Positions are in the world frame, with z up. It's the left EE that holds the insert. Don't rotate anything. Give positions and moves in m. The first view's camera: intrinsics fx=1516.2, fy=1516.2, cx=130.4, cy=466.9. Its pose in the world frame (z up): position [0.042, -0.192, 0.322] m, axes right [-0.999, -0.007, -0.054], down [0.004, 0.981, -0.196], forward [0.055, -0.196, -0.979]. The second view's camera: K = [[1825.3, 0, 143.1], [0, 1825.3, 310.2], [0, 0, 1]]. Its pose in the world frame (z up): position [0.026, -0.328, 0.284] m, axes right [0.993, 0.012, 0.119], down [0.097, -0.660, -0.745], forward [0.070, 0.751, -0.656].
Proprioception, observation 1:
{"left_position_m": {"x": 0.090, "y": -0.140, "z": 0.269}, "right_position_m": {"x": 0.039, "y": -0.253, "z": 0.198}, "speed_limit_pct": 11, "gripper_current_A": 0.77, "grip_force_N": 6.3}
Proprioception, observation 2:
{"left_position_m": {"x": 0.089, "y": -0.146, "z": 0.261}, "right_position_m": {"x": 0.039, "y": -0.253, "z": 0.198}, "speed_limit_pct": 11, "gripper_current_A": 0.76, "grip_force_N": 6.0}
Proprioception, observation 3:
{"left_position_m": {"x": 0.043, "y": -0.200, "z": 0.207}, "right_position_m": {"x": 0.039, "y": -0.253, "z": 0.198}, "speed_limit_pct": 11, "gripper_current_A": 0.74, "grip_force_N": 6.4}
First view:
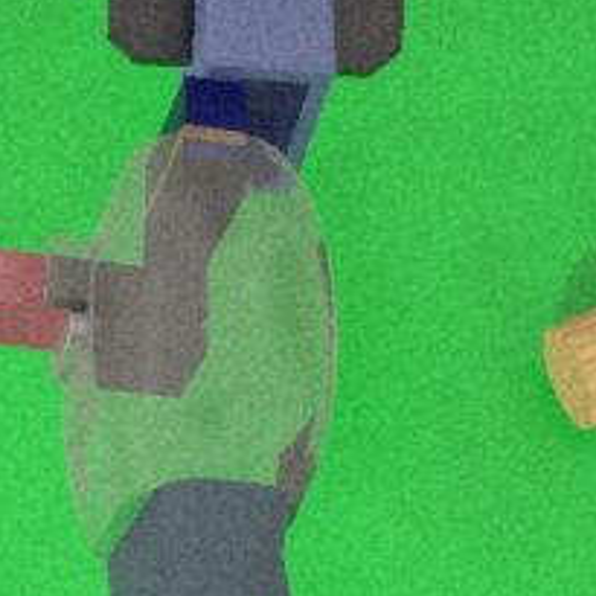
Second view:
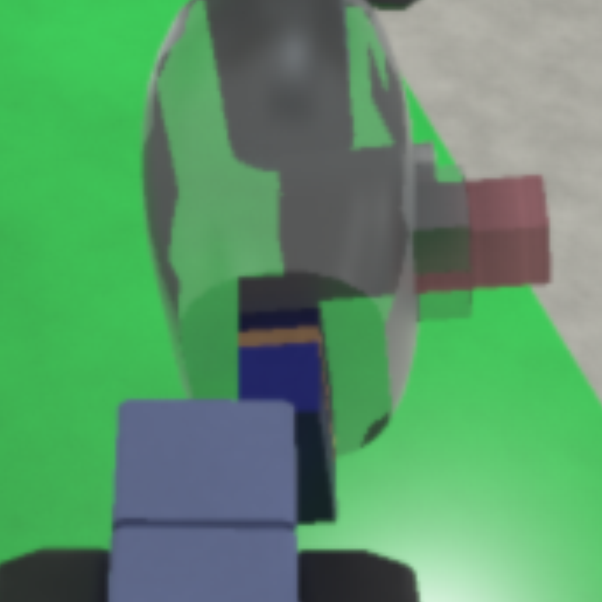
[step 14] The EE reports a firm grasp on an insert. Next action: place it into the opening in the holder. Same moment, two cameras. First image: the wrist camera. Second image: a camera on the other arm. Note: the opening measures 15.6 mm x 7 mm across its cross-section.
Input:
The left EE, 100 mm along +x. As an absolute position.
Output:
{"x": 0.143, "y": -0.200, "z": 0.207}
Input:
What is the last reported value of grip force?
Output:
6.4 N
